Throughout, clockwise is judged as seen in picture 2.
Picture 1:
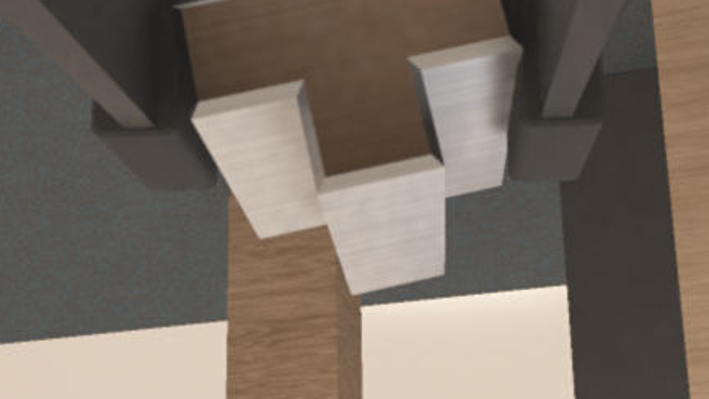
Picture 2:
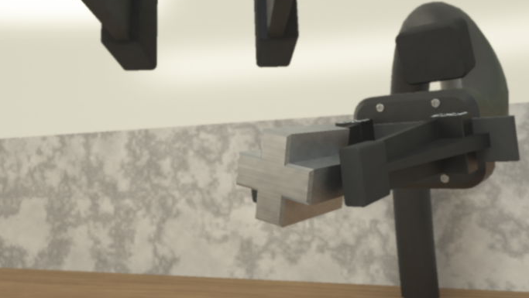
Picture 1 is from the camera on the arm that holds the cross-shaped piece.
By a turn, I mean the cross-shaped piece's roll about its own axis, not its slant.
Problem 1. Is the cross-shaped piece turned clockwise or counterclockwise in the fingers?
Clockwise
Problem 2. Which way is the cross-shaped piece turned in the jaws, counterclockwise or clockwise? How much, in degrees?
Clockwise, 12 deg
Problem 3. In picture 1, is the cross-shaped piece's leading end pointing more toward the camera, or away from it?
Away
